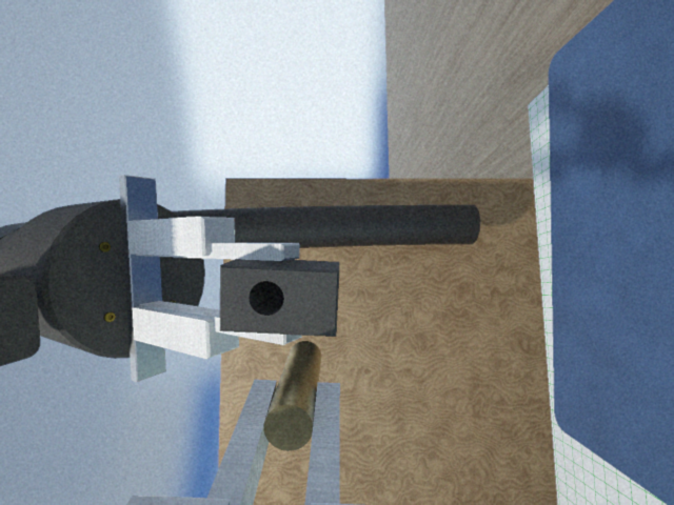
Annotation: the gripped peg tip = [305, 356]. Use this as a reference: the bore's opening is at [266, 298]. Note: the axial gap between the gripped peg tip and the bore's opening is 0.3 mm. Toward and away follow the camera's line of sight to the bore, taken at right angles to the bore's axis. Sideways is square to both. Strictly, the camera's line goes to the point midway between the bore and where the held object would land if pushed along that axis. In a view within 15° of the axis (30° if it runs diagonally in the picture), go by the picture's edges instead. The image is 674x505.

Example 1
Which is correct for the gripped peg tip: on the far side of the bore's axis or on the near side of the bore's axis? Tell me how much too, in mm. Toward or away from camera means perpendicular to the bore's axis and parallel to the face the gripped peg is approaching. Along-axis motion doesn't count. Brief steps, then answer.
Tip at [305, 356], bore at [266, 298]
Gap along the axis ≈ 0.3 mm
Pushed straight in, it lands at [305, 356]
Its miss has a component of 36.4 px to the far side
Scale that way ≈ 2.84 px/mm
Offset = 36.4 / 2.84 = 12.8 mm
Answer: 12.8 mm to the far side

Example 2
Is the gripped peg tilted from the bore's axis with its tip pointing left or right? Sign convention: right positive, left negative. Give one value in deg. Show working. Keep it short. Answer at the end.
Tip at [305, 356]
30 mm back along its center line: [294, 400]
If it were straight, that would be at [294, 400]
The difference has a component of 0.0 px right
At about 3.82 px/mm, that's 0.0 / 3.82 = 0.0 mm
Its tail end leans asin(0.0 / 30) = 0° that way
Answer: 0
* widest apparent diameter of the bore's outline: 35 px
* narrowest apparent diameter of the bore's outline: 34 px
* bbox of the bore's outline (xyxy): [248, 281, 284, 315]
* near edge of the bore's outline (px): [273, 282]
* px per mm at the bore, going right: 3.0
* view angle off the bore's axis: 17°
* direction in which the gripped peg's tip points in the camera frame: [0.00, -0.11, 0.99]
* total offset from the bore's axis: 24.1 mm
